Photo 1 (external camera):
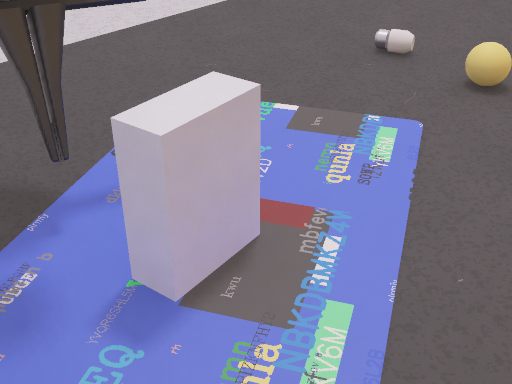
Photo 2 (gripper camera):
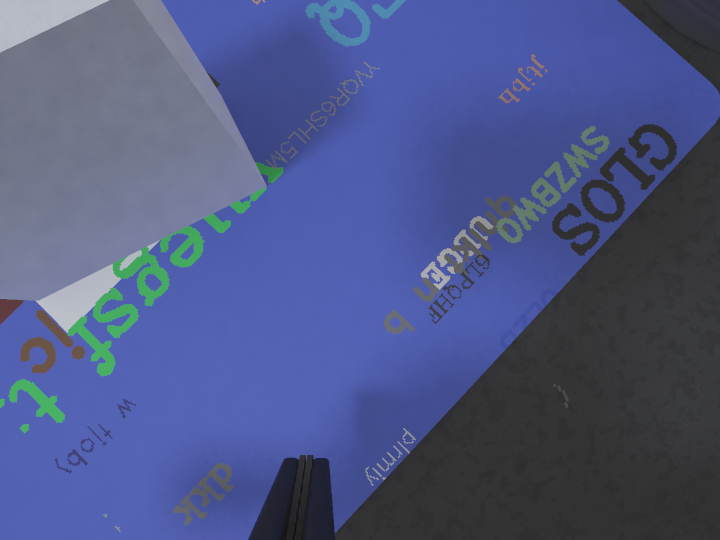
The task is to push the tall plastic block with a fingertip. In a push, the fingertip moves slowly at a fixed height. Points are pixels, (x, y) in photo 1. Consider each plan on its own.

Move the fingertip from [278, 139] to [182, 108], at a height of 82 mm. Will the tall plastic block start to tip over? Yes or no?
Yes

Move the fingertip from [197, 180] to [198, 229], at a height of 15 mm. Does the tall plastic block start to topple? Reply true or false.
false

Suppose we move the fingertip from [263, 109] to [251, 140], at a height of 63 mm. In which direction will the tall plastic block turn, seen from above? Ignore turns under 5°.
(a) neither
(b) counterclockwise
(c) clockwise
c
